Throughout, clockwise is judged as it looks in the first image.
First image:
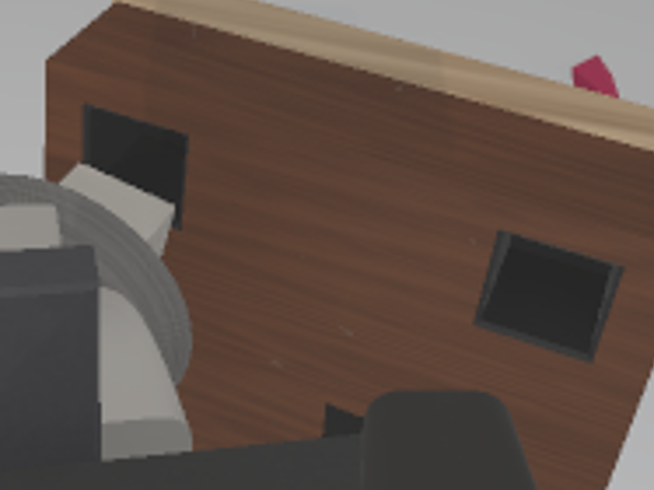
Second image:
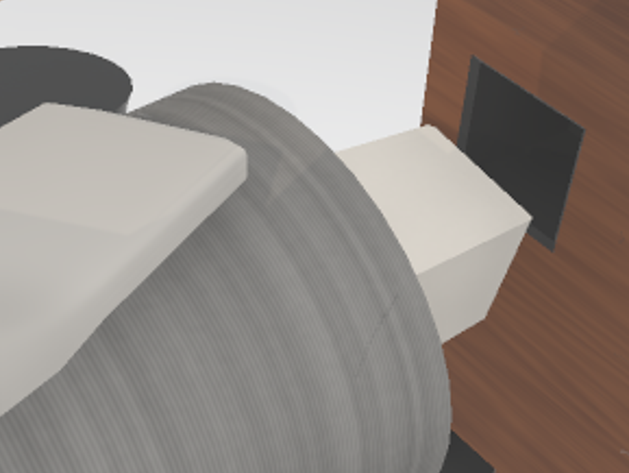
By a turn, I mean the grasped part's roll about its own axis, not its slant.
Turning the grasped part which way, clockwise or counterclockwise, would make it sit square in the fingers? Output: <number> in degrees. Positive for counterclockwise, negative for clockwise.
+12.9
